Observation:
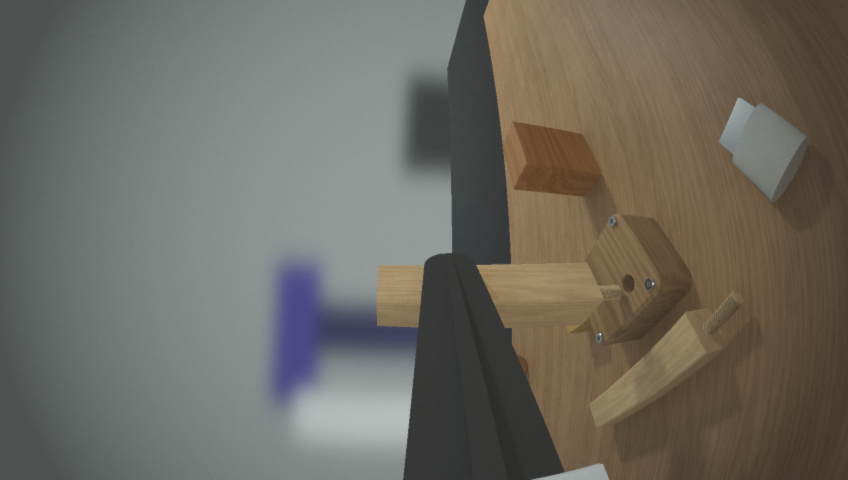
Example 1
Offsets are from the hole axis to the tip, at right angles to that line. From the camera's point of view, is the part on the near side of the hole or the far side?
The far side.
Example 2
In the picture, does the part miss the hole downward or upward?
It misses downward in the picture.
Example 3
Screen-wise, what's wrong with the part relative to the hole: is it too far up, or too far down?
It's too far down on the screen.
